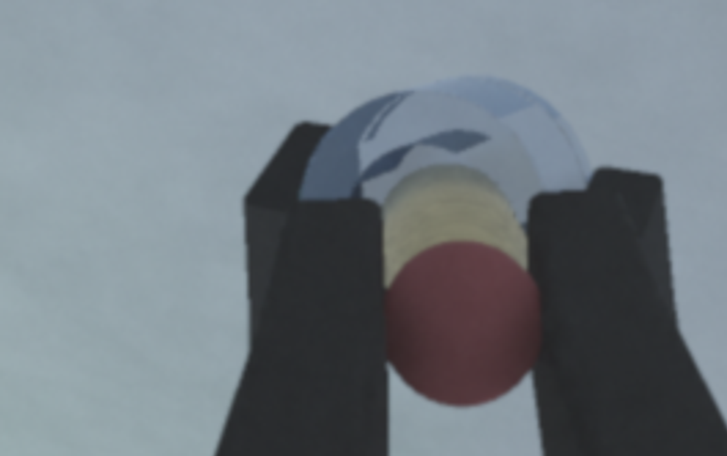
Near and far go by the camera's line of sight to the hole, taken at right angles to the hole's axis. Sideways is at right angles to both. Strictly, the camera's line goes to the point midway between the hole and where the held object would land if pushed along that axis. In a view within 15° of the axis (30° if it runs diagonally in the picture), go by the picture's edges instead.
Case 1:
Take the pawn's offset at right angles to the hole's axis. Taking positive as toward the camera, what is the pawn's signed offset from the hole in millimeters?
+4.0 mm
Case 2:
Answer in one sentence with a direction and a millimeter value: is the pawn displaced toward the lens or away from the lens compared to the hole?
It is displaced 4.0 mm toward the lens.
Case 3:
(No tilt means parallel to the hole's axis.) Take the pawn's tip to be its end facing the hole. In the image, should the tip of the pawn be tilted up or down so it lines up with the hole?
down
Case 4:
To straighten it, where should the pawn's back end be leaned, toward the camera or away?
It should be leaned away from the camera.
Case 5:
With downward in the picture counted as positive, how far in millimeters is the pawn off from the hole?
+2.2 mm
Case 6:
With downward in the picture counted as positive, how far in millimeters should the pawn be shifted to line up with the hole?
-2.2 mm
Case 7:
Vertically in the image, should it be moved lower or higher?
Higher
